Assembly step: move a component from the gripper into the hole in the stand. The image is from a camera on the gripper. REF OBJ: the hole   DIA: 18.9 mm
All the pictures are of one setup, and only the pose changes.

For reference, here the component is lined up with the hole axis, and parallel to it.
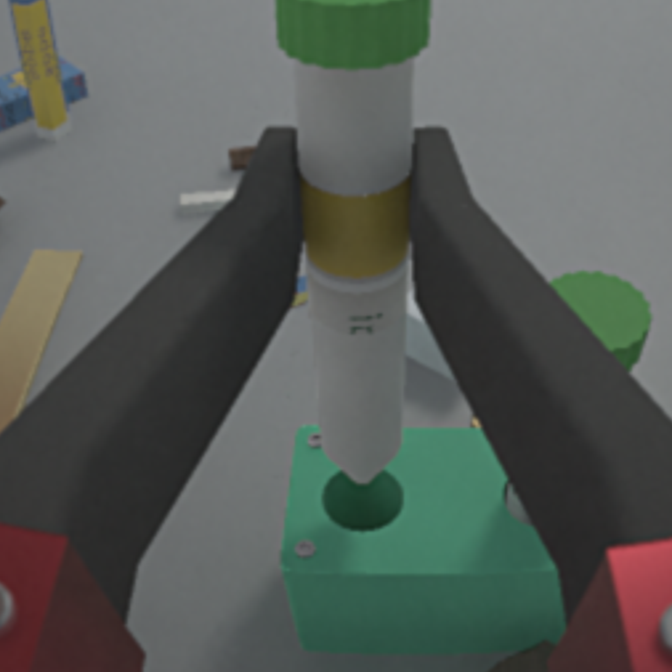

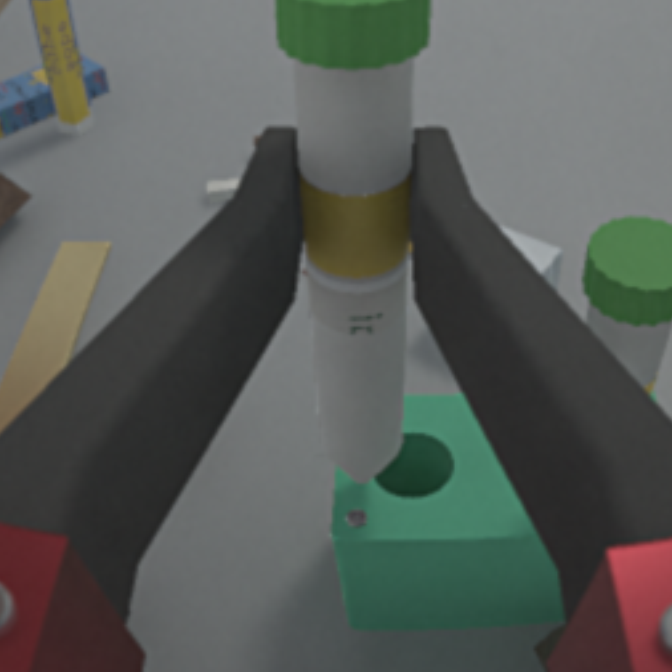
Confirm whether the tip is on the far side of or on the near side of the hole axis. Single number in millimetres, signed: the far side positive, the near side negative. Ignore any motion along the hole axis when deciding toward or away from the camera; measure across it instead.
-4.2

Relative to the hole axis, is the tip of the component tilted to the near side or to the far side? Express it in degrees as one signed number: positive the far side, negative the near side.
0
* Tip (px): (362, 476)
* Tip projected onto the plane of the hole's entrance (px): (362, 481)
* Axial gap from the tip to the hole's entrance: 2.4 mm

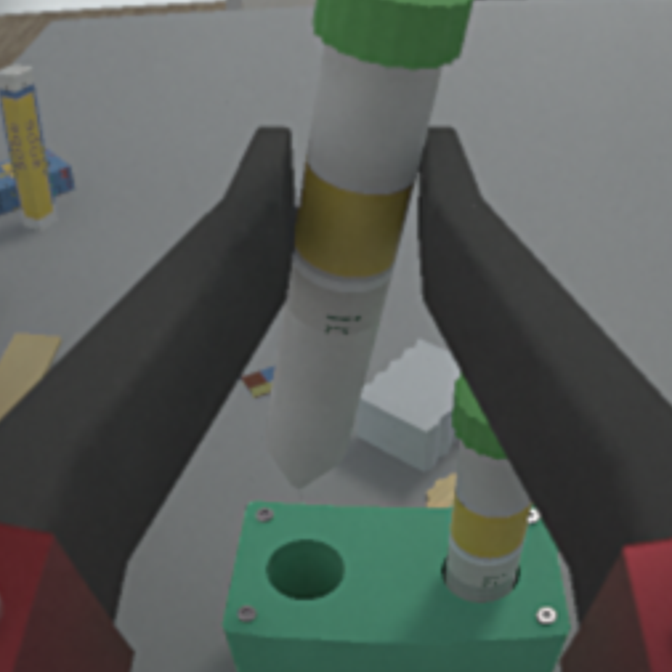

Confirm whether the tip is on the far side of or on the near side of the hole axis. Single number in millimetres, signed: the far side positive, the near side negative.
4.5

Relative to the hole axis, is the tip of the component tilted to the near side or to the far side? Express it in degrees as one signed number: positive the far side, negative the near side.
7
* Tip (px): (298, 480)
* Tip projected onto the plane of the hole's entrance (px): (306, 554)
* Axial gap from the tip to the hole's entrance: 29.7 mm

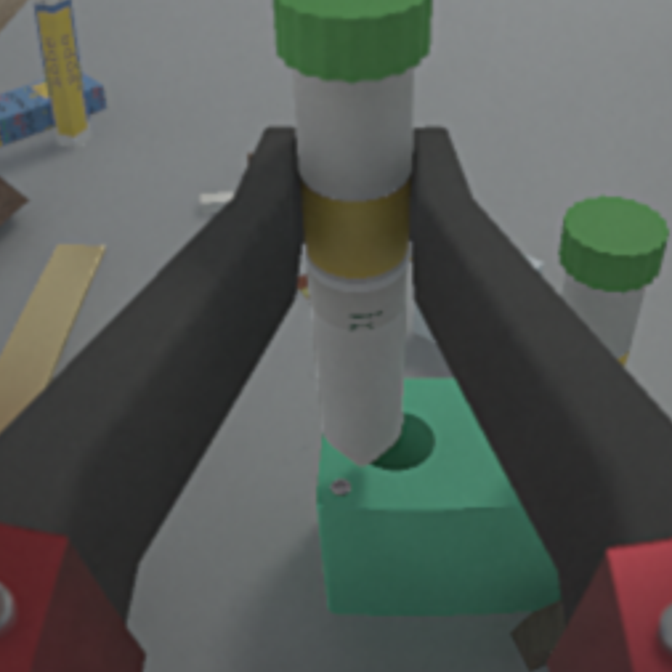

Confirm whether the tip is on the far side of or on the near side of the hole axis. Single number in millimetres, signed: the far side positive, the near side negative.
-8.2

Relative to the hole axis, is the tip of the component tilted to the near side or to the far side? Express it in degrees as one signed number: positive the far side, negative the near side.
7
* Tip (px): (362, 458)
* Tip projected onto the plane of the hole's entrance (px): (362, 466)
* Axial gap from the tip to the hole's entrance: 3.2 mm

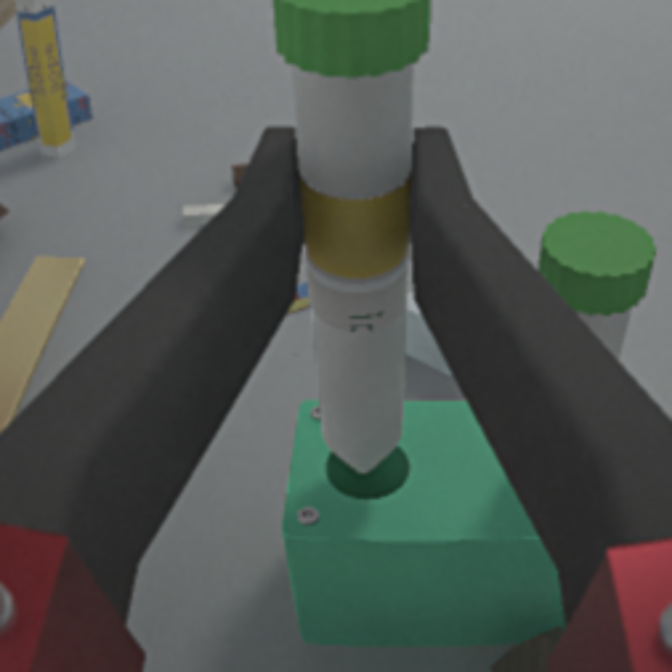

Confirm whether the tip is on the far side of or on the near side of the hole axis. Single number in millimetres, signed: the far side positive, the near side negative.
0.4

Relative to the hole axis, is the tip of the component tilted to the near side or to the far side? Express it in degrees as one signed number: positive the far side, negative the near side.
7
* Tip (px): (363, 464)
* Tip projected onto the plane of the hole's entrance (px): (363, 465)
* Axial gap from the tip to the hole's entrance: 0.4 mm

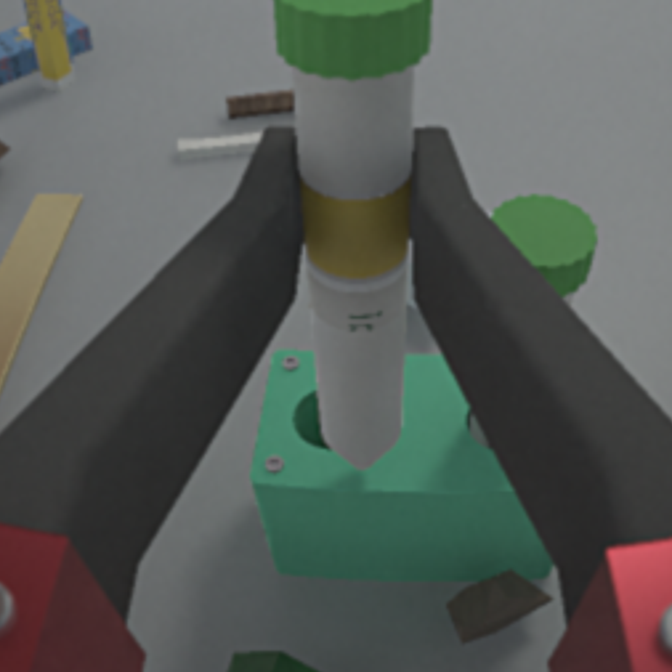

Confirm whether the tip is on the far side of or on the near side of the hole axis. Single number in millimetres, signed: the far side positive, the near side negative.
-15.4

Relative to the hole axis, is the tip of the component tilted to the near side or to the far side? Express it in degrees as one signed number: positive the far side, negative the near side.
0
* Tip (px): (362, 462)
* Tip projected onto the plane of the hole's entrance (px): (362, 469)
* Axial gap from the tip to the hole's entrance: 3.4 mm

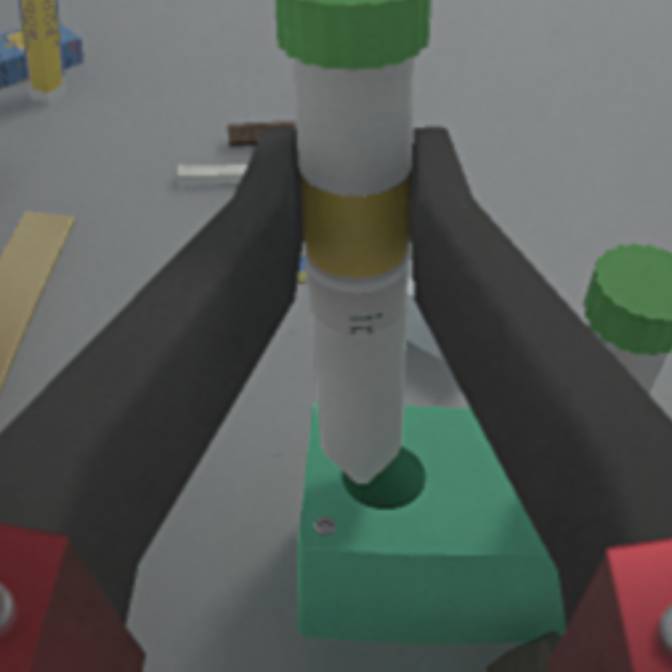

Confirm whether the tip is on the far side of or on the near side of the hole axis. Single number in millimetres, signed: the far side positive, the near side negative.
-1.3

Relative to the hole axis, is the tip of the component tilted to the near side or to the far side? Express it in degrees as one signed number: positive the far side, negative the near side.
1
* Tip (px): (362, 476)
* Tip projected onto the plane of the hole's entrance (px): (362, 476)
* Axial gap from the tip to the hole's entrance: 0.3 mm
